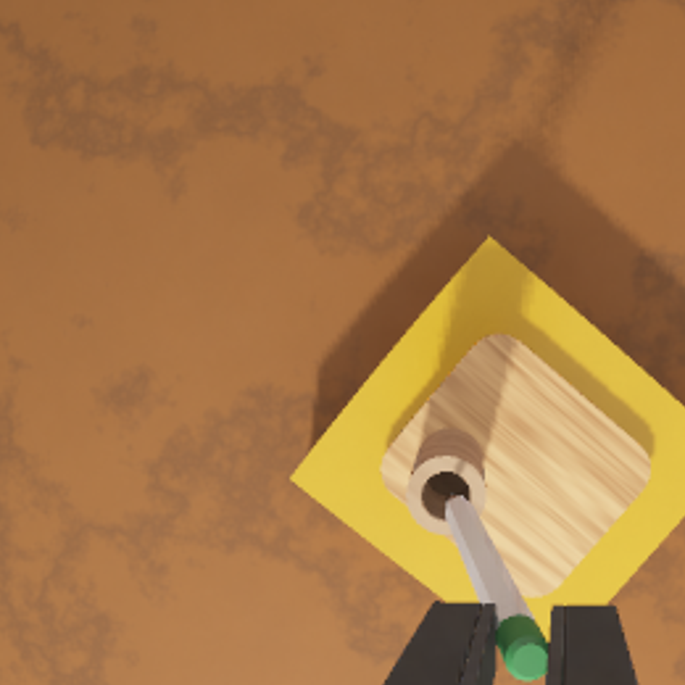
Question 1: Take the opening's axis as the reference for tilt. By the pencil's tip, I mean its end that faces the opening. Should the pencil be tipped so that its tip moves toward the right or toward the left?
Its tip should move toward the right.

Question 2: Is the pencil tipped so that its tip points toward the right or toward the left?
Its tip points toward the left.

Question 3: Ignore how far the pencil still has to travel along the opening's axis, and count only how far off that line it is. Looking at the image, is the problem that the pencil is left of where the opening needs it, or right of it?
It's right of it.

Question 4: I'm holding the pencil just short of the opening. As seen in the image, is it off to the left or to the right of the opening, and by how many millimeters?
To the right, 1.6 mm
